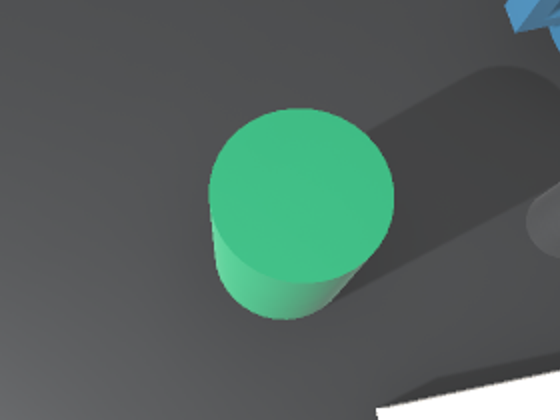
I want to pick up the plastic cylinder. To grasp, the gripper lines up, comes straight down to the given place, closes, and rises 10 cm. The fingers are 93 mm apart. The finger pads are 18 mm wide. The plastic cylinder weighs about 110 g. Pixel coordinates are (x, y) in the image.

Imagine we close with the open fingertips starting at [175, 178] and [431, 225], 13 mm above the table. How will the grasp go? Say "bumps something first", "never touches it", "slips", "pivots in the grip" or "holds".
holds
